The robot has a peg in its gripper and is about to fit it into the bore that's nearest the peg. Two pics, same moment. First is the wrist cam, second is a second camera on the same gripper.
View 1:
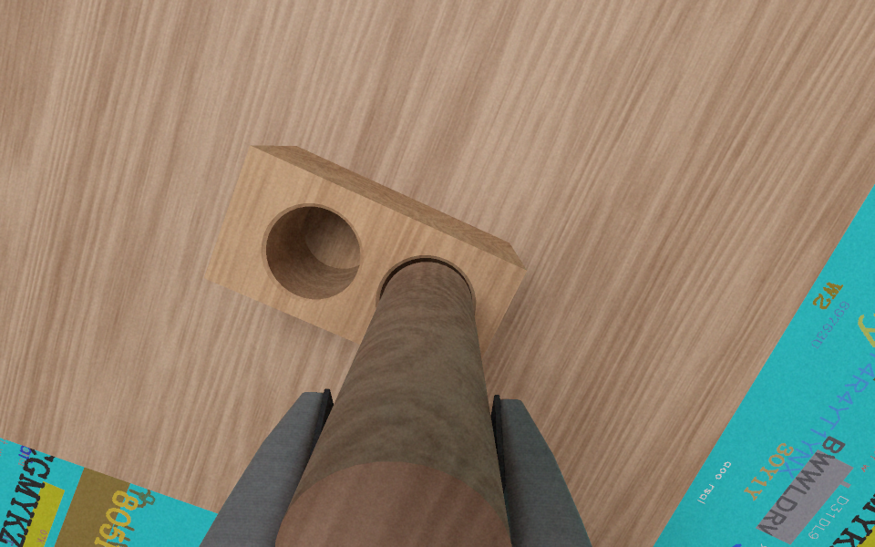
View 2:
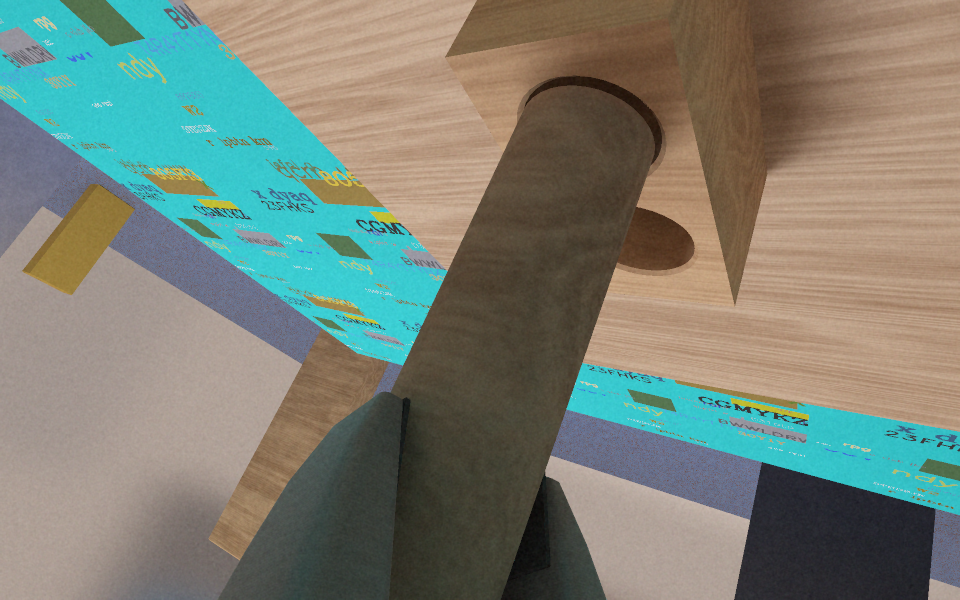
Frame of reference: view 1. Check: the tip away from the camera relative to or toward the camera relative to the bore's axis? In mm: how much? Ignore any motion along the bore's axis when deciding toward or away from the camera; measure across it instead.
Away, 0.1 mm
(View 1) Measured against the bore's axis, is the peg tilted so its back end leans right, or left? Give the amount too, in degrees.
0°
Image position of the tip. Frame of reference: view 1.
(427, 306)
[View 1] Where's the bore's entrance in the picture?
(425, 304)
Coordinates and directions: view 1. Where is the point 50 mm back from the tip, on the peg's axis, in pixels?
(418, 373)
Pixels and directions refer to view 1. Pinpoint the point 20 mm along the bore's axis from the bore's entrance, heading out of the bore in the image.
(422, 325)
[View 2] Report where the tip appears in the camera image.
(585, 139)
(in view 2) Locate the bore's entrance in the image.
(588, 137)
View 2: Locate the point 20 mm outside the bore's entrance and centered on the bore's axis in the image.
(558, 211)
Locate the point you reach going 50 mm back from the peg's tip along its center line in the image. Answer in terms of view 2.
(500, 348)
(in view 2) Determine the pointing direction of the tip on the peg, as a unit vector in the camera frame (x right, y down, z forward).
[0.38, -0.86, 0.35]
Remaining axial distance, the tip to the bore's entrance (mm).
1.3 mm
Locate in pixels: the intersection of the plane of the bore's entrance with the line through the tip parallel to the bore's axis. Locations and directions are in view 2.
(587, 135)
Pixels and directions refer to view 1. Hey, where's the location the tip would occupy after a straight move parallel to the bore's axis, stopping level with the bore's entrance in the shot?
(427, 304)
